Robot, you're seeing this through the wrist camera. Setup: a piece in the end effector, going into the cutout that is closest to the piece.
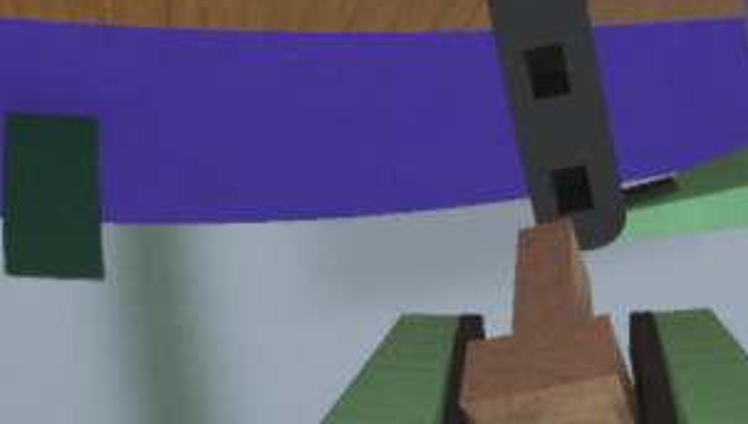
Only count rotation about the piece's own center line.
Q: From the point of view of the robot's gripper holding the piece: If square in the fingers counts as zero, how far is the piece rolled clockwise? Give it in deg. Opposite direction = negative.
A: -14.7
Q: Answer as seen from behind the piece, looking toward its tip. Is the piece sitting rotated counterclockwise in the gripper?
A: yes
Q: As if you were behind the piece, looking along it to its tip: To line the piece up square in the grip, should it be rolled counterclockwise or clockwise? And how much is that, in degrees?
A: clockwise, 14.7 deg
